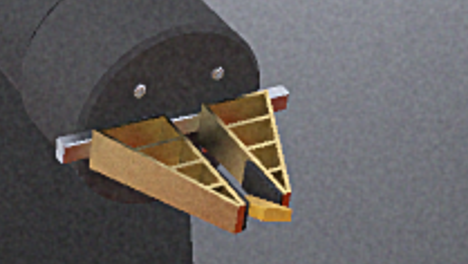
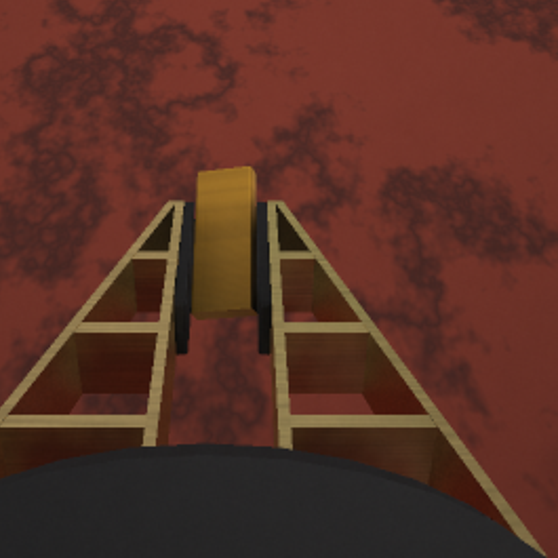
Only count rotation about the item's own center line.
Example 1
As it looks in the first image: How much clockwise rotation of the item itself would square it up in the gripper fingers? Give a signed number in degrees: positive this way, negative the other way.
-15
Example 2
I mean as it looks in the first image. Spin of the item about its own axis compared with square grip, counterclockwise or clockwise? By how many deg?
15° clockwise
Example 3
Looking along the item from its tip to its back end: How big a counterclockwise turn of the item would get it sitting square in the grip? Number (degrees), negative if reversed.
15
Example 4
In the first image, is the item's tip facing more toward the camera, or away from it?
Toward
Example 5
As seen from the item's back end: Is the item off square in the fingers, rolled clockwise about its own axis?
No
